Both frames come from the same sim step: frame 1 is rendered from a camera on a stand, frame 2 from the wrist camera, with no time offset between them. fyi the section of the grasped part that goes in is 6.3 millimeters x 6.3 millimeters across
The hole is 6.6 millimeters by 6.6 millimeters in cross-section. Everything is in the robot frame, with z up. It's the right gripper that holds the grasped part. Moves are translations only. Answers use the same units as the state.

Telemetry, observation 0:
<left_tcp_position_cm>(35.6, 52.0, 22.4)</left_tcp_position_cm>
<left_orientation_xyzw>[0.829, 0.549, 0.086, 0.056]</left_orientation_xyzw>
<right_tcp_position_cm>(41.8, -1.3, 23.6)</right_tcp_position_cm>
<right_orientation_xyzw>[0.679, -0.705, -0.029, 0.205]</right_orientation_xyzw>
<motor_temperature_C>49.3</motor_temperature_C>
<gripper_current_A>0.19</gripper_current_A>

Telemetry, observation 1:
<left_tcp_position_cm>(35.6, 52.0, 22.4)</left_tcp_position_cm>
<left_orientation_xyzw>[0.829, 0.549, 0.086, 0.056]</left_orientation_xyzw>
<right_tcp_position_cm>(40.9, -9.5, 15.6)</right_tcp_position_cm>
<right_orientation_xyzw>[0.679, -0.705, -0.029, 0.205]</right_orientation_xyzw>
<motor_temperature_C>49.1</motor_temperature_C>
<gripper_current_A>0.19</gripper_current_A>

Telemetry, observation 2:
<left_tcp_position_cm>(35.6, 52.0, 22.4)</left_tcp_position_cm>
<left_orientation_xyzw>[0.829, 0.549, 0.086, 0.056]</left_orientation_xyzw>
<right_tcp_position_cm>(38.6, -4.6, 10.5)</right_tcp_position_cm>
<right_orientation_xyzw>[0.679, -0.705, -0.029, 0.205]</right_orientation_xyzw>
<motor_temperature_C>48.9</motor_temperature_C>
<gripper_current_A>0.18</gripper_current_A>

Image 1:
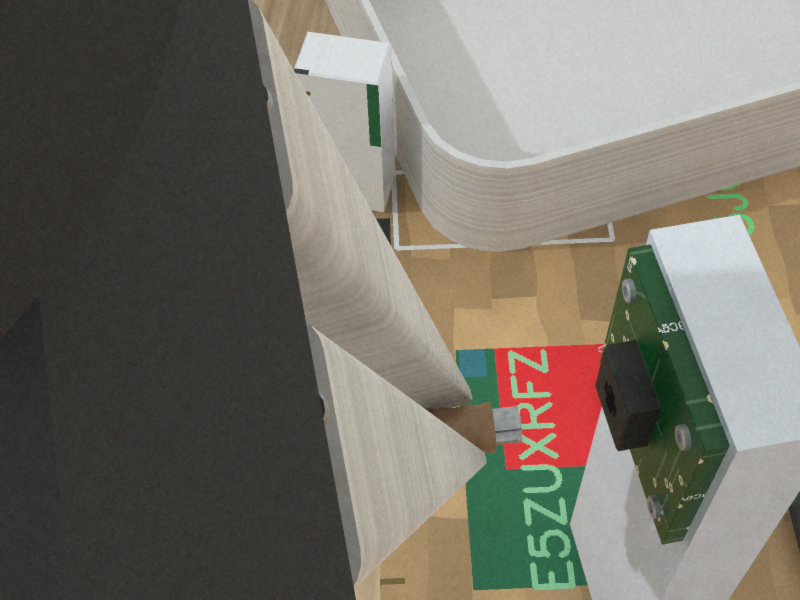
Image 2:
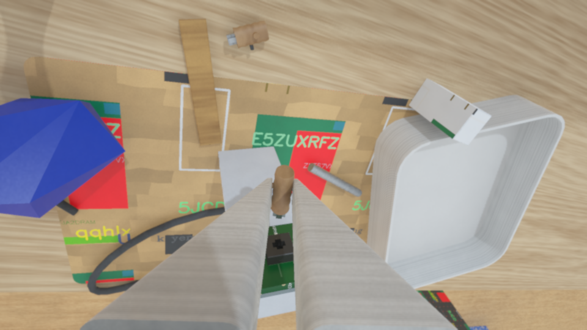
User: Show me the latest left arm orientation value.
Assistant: [0.829, 0.549, 0.086, 0.056]

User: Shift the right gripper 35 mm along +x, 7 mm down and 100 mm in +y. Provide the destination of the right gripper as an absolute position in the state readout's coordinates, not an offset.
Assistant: (42.1, 5.4, 9.8)
